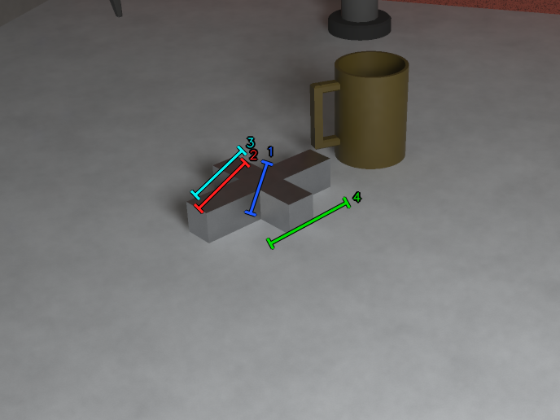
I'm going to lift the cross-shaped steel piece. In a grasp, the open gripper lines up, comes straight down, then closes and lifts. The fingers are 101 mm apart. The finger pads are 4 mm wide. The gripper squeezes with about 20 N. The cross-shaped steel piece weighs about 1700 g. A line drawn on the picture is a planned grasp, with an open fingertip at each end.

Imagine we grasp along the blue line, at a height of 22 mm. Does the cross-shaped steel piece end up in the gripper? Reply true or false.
true
